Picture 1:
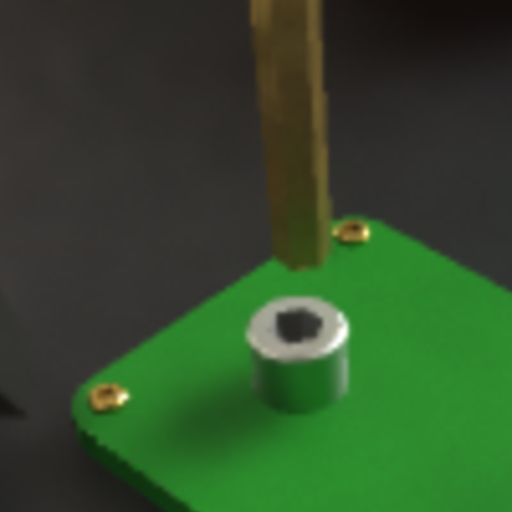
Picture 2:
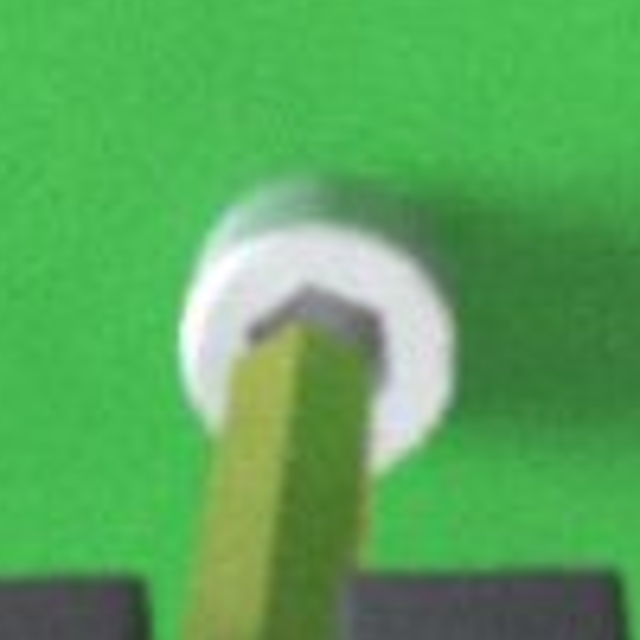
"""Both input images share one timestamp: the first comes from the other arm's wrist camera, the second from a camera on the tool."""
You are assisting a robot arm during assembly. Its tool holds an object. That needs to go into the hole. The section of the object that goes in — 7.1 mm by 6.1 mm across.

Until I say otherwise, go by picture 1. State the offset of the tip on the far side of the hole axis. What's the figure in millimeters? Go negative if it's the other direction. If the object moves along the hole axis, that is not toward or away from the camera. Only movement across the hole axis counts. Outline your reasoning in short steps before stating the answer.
Picture 1: tip at x=302, y=256, hole at x=296, y=325
Picture 2: tip at x=304, y=394, hole at x=319, y=358
Let g be the gap along the axis, d the offset away from picture 1's camera, and s the offset to the right in picture 1
s ≈ 1.4 mm
In picture 1 it looks 8.1 mm out along the axis: 0.77 g + 0.64 d = 8.1
In picture 2 it looks 1.6 mm out along the axis: 0.3 g + 0.82 d - 0.48 s = 1.6
Solving: g = 11.8 mm, d = -1.5 mm
So: -1.5
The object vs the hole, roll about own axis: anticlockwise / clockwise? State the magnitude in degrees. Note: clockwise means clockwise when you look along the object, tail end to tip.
6° clockwise
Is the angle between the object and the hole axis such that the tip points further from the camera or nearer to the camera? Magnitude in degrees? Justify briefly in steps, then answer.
Tip at x=302, y=256
30 mm back along its center line: x=285, y=15
If it were straight, that would be at x=285, y=17
The difference has a component of 2.3 px further from the camera
At about 4.93 px/mm, that's 2.3 / 4.93 = 0.5 mm
Its tail end leans asin(0.5 / 30) = 1° that way, so its tip points nearer to the camera
So: 1° nearer
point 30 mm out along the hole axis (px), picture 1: x=279, y=113
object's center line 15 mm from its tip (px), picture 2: x=289, y=513
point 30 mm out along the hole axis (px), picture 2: x=299, y=583
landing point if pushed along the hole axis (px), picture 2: x=312, y=316
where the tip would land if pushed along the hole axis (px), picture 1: x=308, y=332
